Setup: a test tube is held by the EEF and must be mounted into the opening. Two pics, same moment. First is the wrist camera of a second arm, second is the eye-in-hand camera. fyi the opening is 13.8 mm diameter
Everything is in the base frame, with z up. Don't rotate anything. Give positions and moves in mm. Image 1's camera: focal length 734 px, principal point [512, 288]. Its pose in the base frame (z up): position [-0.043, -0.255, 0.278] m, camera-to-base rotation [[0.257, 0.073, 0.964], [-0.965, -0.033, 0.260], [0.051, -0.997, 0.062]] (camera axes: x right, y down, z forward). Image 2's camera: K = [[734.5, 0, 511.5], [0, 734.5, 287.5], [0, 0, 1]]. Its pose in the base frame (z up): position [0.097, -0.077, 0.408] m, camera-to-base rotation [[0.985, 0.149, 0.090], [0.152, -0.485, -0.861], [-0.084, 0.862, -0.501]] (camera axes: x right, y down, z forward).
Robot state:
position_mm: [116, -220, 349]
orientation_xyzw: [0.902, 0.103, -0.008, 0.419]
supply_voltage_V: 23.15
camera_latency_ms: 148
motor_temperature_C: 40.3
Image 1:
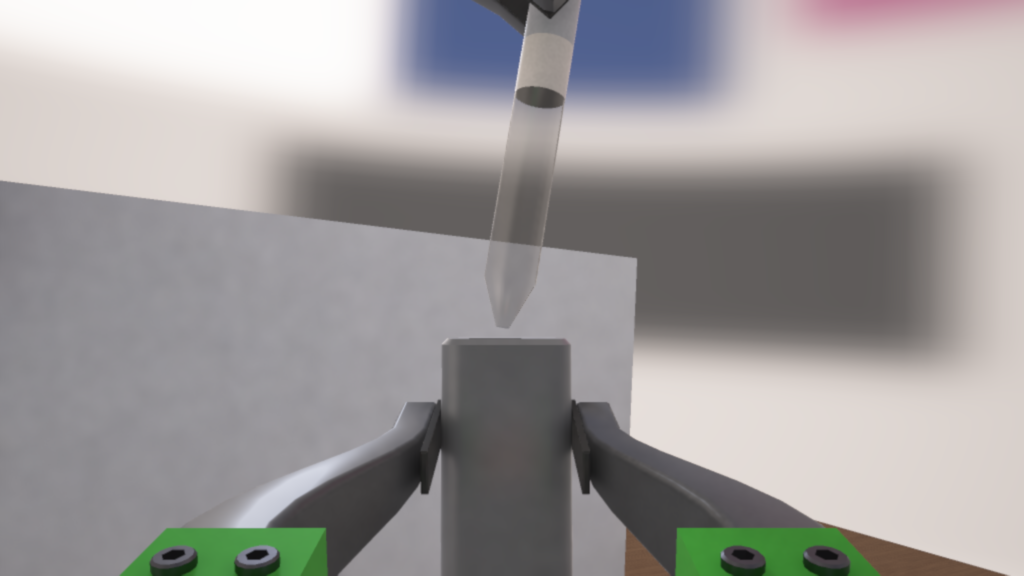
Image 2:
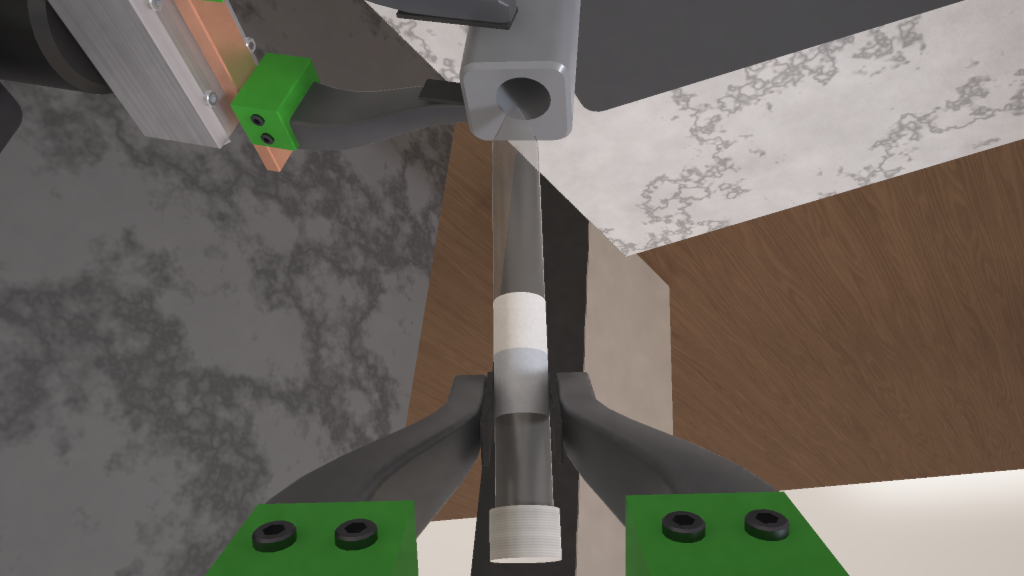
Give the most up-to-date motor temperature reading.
40.3 C

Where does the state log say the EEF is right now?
[116, -220, 349]

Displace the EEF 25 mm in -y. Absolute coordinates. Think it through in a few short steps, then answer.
Now at [116, -220, 349]
Move by [0, -25, 0]
x: 116 + 0 = 116
y: -220 - 25 = -245
z: 349 + 0 = 349
Answer: [116, -245, 349]
